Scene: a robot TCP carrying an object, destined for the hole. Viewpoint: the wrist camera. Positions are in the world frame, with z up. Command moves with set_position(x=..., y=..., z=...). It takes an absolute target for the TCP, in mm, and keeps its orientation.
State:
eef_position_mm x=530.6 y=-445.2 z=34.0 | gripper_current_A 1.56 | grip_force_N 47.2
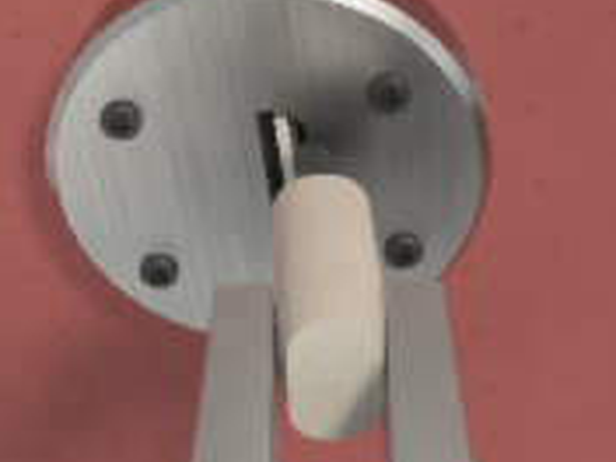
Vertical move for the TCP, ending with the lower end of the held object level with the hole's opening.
set_position(x=530.6, y=-445.2, z=31.8)

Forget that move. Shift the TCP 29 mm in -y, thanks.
set_position(x=530.6, y=-474.2, z=34.0)
